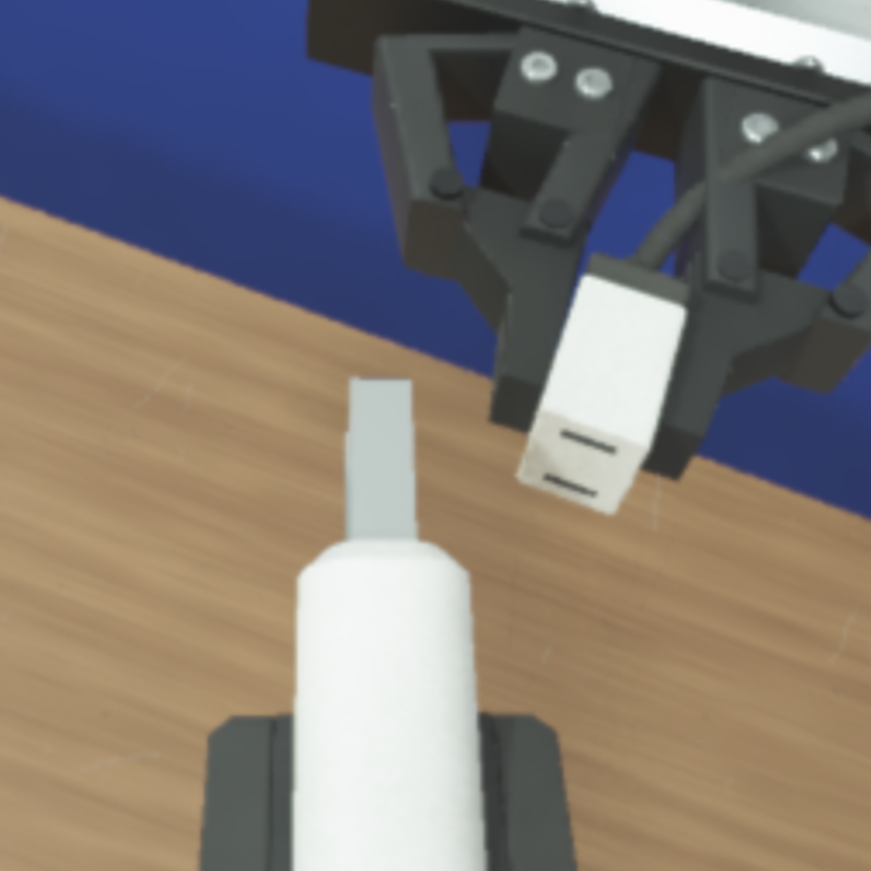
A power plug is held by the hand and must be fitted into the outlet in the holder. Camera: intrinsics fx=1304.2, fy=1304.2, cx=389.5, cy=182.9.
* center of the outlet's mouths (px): (579, 464)
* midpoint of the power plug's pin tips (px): (376, 406)
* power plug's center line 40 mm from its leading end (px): (383, 808)
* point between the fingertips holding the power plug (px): (382, 725)
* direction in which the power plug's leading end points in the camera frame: [-0.02, -0.81, 0.59]
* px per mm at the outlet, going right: 8.3
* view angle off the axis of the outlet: 63°
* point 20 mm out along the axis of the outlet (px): (534, 615)
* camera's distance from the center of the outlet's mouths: 16.6 cm
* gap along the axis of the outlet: 12 mm
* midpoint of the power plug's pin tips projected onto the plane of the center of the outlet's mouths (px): (412, 319)
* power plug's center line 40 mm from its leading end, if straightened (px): (223, 776)

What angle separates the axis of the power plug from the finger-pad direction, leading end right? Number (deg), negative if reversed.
0

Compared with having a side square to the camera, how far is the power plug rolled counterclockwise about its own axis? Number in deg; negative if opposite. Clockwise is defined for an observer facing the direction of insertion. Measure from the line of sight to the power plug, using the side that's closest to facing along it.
-4

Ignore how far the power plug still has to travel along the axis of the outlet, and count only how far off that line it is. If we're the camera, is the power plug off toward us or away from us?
toward us

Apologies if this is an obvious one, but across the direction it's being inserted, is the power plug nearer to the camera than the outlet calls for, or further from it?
nearer

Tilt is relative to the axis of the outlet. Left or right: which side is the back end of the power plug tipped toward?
Right

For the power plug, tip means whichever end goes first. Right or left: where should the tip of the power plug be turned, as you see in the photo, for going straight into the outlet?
right
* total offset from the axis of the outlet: 31 mm
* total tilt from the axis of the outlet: 21°
